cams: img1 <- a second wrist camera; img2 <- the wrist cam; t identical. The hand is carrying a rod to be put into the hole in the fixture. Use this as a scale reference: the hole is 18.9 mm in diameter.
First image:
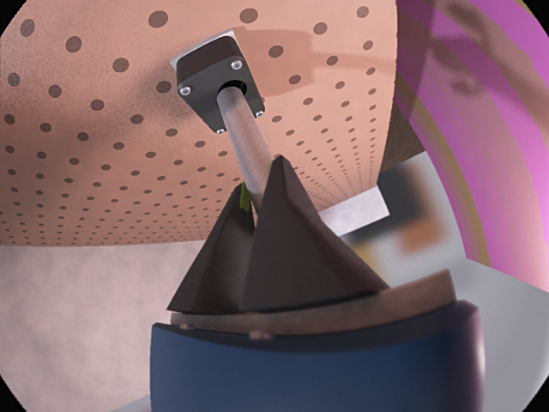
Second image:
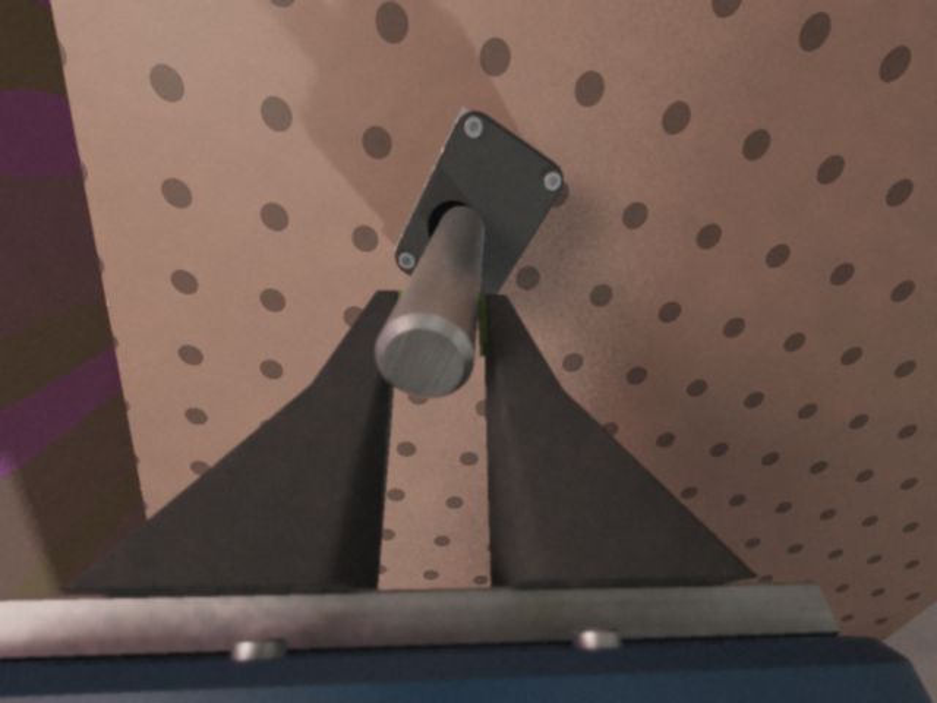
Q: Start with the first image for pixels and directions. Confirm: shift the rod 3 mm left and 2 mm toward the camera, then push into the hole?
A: No. That move goes the wrong way. Swing the rod's tail end 2 deg left and 7 deg away from the camera, pivoting on its leading end. Shift the rod 3 mm right and 2 mm toward the camera. Then guide it straight in.
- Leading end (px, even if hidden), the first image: (229, 96)
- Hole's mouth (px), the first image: (232, 91)
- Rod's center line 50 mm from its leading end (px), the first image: (252, 153)
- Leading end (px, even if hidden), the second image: (462, 228)
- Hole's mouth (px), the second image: (452, 227)
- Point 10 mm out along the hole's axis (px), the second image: (453, 232)
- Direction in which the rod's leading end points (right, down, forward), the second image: [0.05, -0.52, 0.85]
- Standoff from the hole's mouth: 1 mm
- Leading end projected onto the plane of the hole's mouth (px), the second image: (462, 228)
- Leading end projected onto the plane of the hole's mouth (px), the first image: (228, 95)
